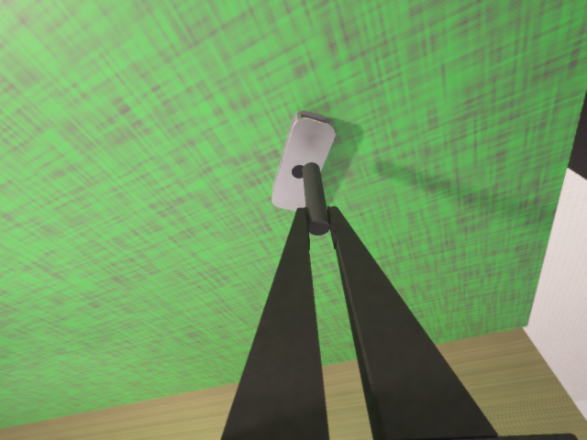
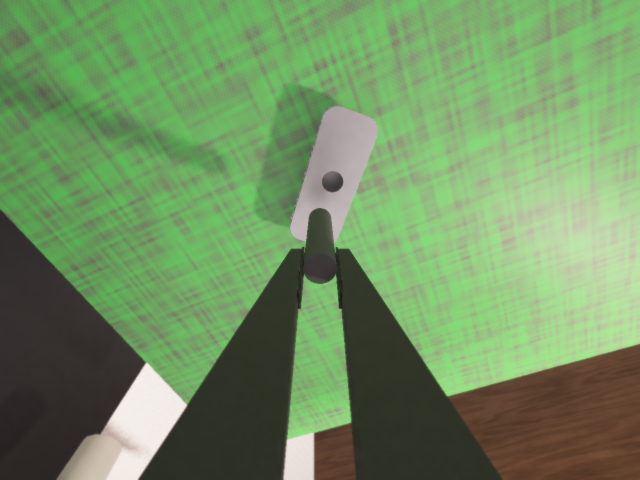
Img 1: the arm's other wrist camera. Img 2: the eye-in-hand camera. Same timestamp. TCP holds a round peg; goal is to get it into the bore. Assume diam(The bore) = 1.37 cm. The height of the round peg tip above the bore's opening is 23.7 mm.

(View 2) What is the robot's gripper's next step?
Swing the round peg's tail end 3° away from the camera, pivoting on its tip. Shift the round peg 9.7 mm right and 14.7 mm towards the camera. Then push it straight in.
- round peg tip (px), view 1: [311, 169]
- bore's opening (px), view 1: [299, 171]
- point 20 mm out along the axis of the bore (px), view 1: [300, 185]
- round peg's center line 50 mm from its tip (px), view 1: [317, 215]
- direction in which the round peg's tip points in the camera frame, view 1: [-0.03, -0.69, 0.72]
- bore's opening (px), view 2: [332, 181]
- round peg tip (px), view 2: [319, 219]
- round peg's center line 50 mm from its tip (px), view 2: [319, 256]
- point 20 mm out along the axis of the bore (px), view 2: [334, 190]
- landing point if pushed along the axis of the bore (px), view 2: [319, 205]
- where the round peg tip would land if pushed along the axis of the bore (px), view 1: [309, 155]
